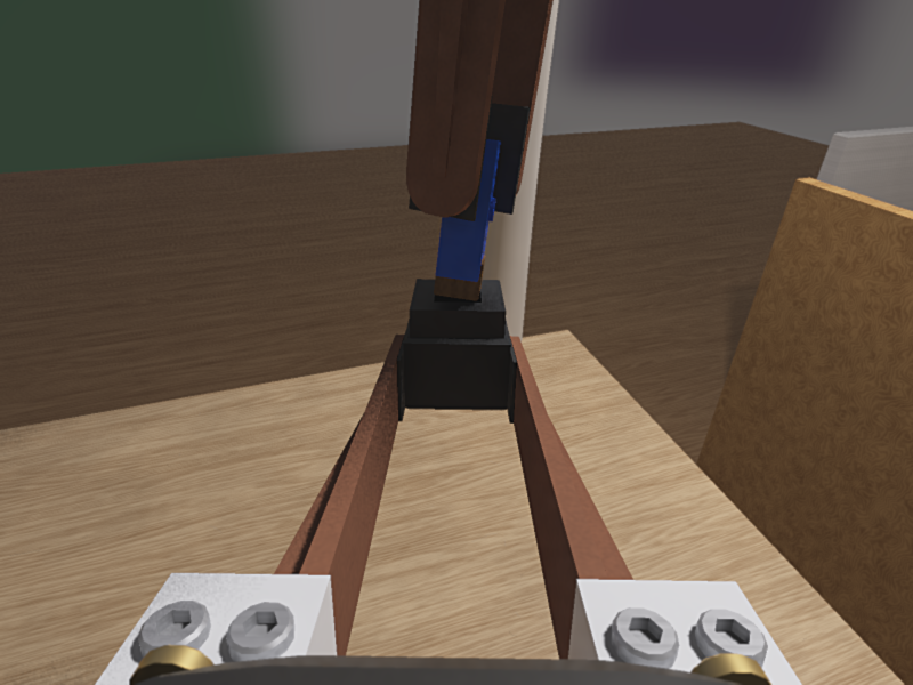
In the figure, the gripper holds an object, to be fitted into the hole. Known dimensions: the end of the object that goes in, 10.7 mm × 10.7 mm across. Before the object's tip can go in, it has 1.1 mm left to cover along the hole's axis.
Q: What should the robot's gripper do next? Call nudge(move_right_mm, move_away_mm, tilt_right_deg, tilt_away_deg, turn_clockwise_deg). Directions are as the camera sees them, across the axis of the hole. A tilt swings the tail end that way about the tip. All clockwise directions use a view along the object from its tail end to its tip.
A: nudge(0.0, 2.0, -6, -5, -6)

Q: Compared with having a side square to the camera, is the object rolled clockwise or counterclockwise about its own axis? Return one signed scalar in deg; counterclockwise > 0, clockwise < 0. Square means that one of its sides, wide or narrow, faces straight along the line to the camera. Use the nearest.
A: -4

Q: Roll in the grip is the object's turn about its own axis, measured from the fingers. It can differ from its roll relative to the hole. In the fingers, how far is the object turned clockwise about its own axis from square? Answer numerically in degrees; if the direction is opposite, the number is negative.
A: -20
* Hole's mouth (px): [457, 293]
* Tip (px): [457, 292]
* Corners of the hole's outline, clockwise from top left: [435, 285], [480, 286], [481, 302], [433, 301]
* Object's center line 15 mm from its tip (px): [465, 231]
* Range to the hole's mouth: 13.5 cm
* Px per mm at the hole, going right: 4.0
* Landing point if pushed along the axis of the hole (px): [457, 296]
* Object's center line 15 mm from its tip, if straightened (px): [458, 232]
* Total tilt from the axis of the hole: 8°
